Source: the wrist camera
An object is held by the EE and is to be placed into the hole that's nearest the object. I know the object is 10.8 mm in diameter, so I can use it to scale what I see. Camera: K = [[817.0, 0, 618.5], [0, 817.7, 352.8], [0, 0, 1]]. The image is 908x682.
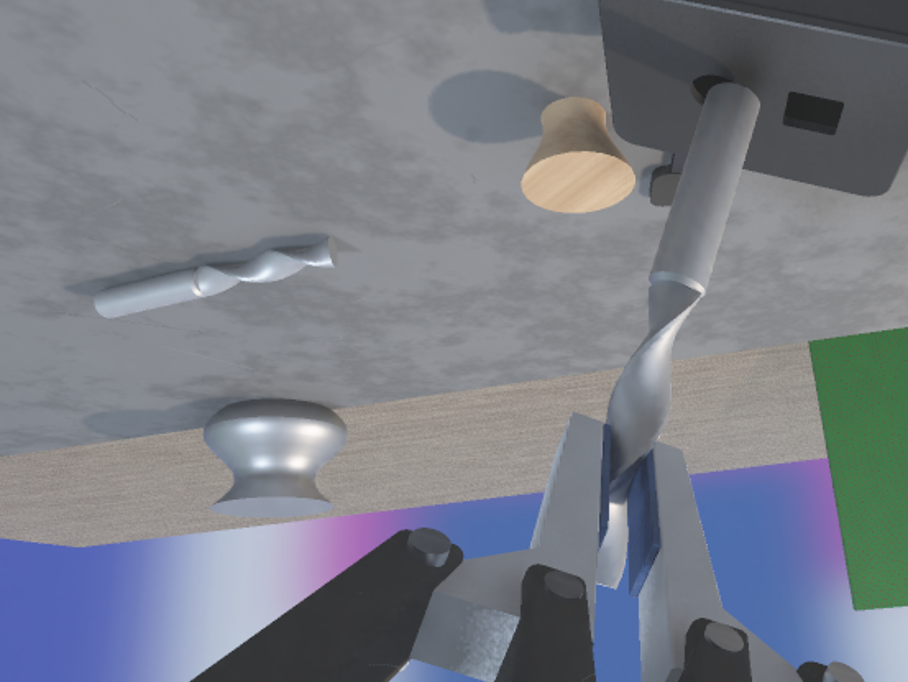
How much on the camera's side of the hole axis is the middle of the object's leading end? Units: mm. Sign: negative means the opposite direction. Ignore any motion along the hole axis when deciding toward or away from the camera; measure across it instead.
3.8
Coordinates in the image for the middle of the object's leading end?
[734, 96]
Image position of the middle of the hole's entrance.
[717, 93]
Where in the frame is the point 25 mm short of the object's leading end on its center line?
[701, 204]
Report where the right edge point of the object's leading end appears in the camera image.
[755, 103]
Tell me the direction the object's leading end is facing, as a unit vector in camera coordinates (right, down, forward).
[0.29, -0.91, 0.30]
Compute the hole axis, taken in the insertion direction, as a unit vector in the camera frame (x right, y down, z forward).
[0.29, -0.91, 0.30]
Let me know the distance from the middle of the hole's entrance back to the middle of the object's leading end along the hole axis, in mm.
2.2
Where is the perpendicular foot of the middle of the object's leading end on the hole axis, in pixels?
[714, 102]
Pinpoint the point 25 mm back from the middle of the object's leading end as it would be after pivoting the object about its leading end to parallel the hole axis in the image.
[701, 204]
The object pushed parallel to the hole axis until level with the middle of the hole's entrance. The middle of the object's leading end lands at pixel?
[737, 87]
